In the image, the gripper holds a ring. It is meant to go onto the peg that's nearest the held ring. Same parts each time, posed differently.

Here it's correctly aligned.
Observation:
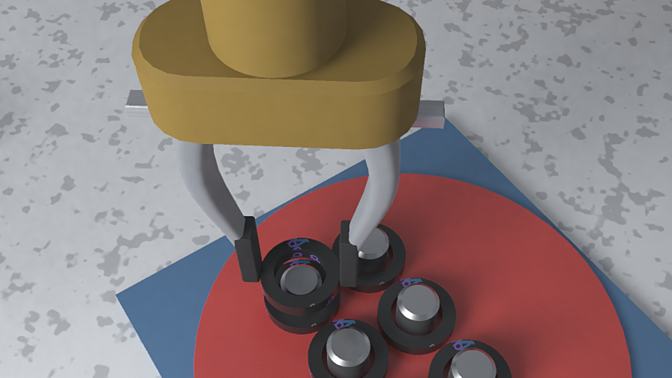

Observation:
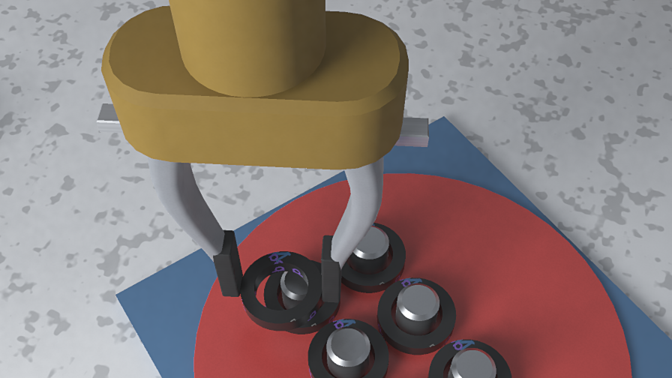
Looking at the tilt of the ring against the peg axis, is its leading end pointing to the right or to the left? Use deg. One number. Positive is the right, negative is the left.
+1

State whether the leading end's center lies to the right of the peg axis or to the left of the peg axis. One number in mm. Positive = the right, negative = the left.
-9

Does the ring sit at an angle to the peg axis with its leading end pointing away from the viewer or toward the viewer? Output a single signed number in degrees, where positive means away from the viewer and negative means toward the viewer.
-1

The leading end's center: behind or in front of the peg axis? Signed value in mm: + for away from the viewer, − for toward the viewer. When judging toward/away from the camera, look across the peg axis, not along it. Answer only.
-9
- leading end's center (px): [282, 294]
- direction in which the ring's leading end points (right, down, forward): [0.04, 0.60, 0.80]

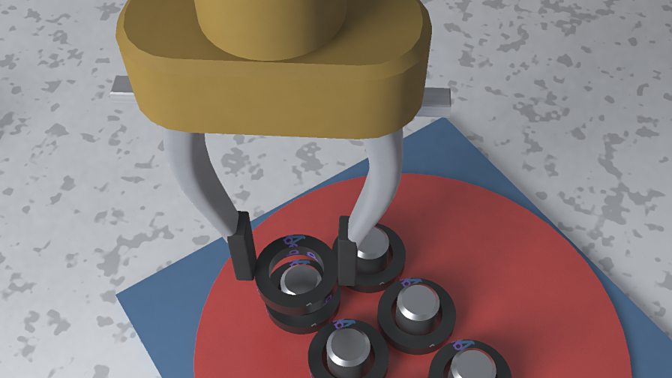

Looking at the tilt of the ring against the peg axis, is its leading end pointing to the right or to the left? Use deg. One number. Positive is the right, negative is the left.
0

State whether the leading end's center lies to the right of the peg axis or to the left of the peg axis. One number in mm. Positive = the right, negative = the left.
-2

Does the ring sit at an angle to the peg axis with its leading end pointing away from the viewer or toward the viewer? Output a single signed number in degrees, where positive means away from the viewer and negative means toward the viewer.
0

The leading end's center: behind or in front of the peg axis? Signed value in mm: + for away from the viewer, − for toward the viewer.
-7
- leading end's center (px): [297, 278]
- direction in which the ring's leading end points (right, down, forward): [0.02, 0.59, 0.81]

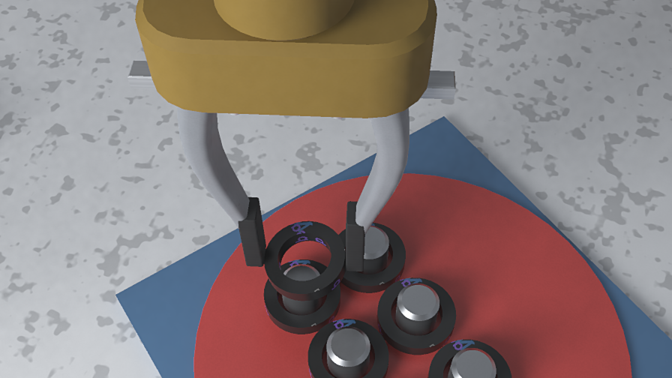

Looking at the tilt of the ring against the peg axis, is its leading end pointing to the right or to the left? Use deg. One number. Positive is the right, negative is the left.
+7

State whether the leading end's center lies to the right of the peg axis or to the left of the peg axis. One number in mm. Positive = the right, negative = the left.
+4

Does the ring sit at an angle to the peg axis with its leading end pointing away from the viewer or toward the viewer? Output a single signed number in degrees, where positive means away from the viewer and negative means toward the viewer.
+2

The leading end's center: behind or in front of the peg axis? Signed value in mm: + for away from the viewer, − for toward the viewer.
+2
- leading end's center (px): [306, 264]
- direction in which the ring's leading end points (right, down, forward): [0.13, 0.53, 0.84]

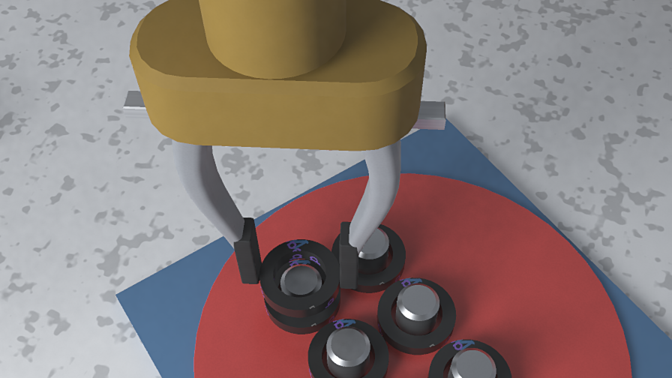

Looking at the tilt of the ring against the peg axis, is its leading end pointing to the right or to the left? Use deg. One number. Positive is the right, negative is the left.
0

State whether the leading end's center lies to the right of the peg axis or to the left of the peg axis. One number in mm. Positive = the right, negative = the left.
0

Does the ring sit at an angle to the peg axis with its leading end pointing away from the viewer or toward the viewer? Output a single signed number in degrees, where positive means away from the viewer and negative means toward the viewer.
0

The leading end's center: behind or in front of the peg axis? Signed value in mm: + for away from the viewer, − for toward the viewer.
-2
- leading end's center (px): [300, 281]
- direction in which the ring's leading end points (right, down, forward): [0.01, 0.58, 0.81]

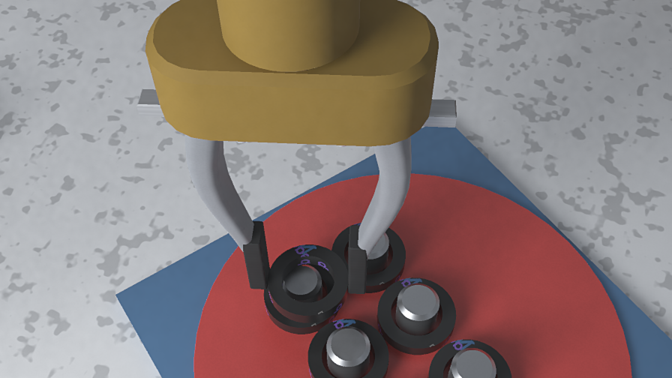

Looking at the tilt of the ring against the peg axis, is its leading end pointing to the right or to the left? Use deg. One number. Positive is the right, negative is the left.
0

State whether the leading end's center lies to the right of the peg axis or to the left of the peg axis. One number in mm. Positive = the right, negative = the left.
+3

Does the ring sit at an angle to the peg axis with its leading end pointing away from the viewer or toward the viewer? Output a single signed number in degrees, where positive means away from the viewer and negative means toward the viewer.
0

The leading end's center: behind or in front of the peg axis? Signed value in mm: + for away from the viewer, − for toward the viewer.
-4
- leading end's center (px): [308, 286]
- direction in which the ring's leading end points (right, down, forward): [0.01, 0.58, 0.81]

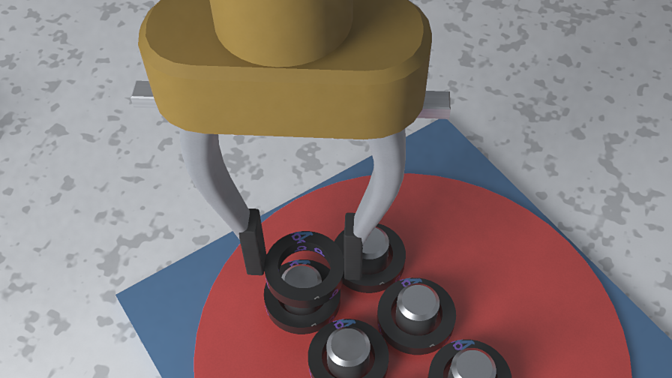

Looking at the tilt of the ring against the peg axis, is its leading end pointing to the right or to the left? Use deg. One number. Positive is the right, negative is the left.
0

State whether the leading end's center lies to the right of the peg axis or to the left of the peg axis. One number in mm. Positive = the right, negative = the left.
+2

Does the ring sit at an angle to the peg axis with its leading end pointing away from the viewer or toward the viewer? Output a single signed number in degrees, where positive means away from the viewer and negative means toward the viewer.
0

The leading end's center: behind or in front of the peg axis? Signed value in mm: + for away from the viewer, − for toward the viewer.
+3
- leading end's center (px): [305, 272]
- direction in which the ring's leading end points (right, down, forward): [0.01, 0.58, 0.81]

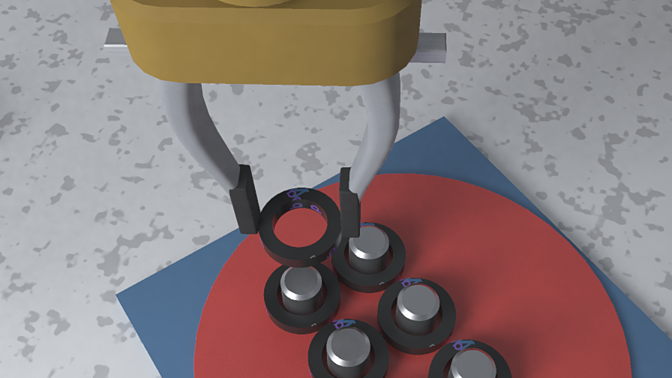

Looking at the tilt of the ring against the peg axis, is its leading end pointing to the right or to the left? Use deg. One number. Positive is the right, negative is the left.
+2

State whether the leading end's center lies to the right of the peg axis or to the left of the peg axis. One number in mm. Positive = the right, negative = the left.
+2

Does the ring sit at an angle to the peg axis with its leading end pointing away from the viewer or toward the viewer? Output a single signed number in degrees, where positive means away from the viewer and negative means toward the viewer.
+3

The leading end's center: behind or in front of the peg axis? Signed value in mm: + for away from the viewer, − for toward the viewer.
+11
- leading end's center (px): [301, 231]
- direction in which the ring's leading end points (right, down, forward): [0.04, 0.54, 0.84]
